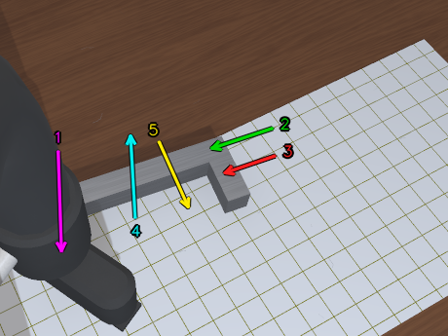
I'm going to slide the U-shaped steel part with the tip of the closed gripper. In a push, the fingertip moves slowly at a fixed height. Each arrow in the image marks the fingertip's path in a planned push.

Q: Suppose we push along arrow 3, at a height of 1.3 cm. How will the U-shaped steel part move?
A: It slides along with almost no turn.
